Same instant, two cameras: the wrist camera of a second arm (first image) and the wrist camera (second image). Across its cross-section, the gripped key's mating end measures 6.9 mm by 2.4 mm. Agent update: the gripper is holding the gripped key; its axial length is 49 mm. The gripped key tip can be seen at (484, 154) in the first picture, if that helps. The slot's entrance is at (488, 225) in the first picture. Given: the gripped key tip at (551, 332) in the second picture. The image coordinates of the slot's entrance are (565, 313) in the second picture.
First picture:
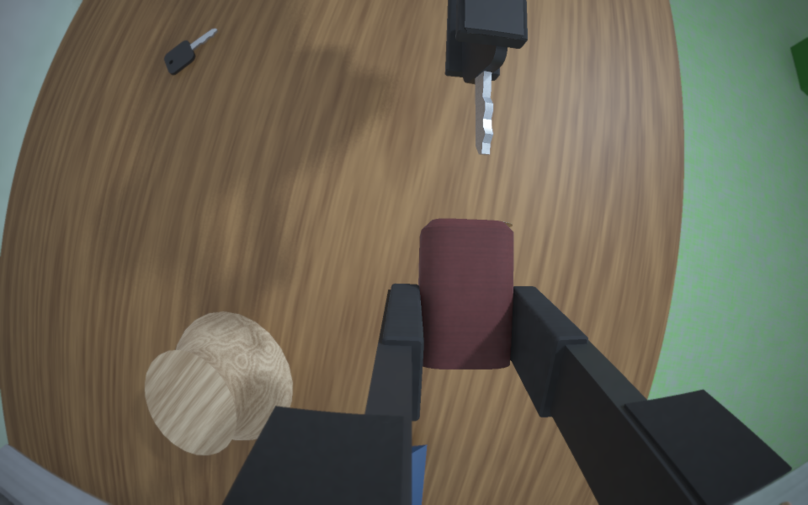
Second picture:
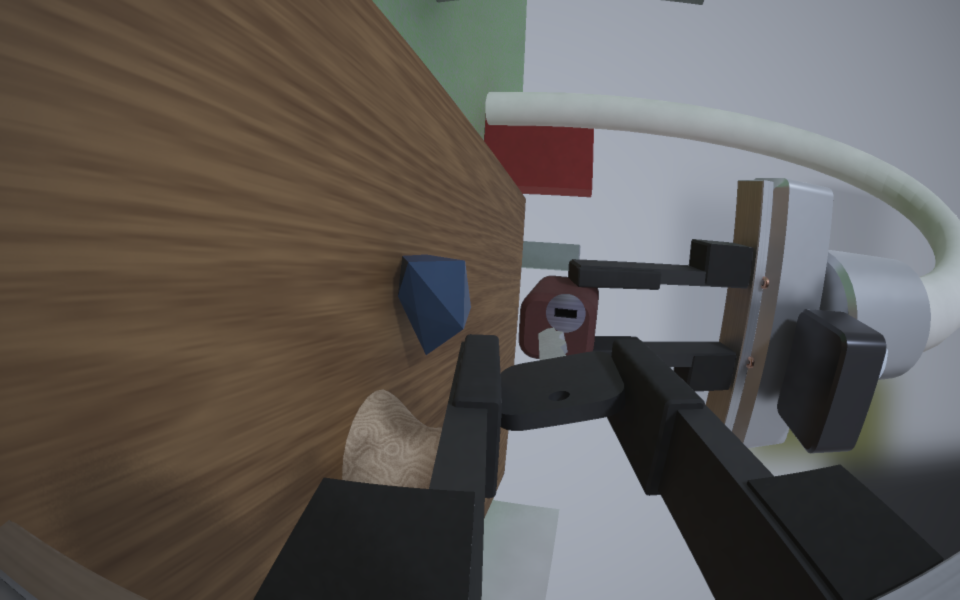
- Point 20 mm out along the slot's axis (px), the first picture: (487, 153)
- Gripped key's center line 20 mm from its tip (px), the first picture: (483, 87)
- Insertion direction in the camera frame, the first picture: [-0.03, 1.00, -0.09]
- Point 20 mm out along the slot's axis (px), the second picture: (558, 331)
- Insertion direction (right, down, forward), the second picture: [0.28, -0.22, 0.93]
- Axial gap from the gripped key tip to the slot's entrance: 20.5 mm
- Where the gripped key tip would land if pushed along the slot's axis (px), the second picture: (559, 313)
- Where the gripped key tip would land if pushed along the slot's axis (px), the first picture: (485, 226)

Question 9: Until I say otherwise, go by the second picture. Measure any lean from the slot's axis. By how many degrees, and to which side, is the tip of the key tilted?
10° to the left

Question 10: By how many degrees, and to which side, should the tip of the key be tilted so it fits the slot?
10° to the right

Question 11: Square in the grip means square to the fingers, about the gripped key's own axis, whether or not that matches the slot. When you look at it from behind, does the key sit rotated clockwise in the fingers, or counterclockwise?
counterclockwise

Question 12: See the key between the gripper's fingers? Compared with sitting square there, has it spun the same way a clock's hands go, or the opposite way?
It has spun the opposite way to a clock's hands, by 14°.

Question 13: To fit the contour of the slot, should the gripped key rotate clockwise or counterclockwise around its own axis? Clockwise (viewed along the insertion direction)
Clockwise

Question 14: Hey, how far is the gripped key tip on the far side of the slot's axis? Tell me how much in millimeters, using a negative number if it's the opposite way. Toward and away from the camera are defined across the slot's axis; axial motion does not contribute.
1.0

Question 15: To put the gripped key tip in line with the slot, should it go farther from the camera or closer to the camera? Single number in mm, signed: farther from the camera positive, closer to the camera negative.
-1.0

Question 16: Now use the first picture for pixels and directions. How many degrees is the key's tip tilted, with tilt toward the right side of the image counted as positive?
-2°

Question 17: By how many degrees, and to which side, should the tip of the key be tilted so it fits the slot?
2° to the right
